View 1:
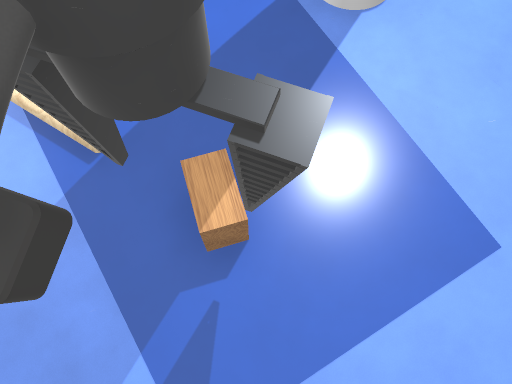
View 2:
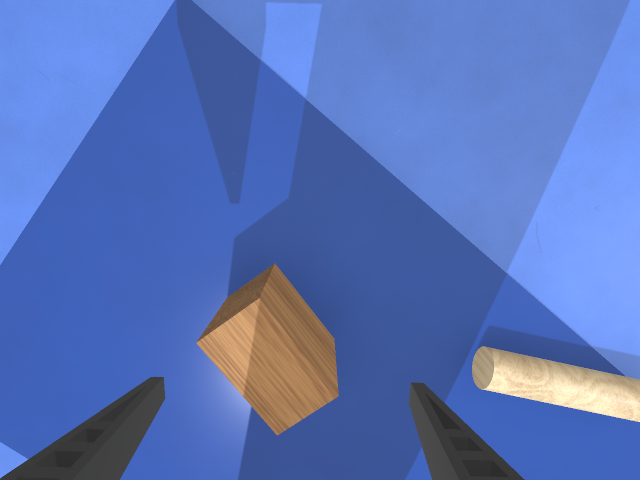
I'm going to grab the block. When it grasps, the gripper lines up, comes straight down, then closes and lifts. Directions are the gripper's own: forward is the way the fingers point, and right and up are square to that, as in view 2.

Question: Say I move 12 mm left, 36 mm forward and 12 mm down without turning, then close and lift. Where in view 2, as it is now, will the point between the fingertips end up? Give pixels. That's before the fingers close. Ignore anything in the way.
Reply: [266, 364]

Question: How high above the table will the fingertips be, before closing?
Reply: 51 mm

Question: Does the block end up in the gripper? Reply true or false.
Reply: true

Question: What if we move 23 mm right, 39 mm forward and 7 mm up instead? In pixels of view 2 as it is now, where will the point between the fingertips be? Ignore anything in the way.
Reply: [346, 324]

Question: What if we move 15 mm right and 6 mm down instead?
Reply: [330, 406]
